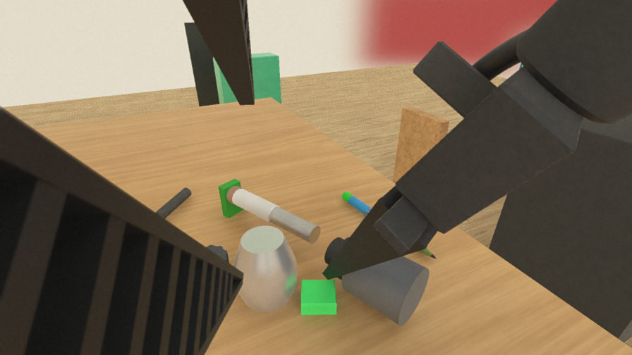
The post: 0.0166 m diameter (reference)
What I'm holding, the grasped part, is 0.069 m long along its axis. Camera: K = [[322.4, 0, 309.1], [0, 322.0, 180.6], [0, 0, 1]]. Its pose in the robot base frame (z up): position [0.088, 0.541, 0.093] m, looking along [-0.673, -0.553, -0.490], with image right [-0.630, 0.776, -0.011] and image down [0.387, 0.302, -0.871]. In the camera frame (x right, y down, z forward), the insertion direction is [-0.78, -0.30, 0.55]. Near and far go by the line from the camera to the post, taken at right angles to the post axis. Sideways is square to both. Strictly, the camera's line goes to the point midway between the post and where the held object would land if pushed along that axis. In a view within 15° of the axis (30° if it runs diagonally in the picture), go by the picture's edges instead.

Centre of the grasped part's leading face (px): (333, 250)
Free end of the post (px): (314, 234)
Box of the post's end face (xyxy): [309, 225, 320, 243]
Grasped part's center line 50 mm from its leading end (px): (388, 282)
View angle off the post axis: 61°
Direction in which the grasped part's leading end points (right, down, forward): [-0.74, -0.32, 0.59]
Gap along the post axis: 27 mm
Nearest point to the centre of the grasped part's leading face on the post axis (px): (340, 247)
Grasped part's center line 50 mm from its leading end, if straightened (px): (390, 279)
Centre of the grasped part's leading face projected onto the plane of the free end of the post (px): (307, 237)
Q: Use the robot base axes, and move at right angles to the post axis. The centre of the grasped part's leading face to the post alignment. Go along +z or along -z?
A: -z
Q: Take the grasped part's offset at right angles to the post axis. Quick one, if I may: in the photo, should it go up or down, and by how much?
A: Up, 5 mm
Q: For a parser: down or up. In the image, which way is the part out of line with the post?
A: down
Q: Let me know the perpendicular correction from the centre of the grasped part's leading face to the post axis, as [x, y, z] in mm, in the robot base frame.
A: [-10.0, 0.0, -3.8]
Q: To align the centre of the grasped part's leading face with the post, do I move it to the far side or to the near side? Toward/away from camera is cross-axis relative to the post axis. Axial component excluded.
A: Far side
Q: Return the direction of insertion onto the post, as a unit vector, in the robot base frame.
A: [0.00, -1.00, 0.00]
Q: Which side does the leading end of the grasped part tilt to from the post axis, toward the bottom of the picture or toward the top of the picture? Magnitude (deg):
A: Up, 2°
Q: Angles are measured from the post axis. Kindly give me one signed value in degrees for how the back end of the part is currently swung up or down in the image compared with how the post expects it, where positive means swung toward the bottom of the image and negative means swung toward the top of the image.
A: +2°
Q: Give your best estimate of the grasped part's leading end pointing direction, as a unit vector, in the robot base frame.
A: [-0.06, -1.00, 0.00]
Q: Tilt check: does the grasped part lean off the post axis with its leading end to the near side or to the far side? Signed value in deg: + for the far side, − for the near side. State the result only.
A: 2
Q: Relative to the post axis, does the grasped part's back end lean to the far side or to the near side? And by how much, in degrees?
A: Near side, 2°
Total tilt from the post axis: 3°
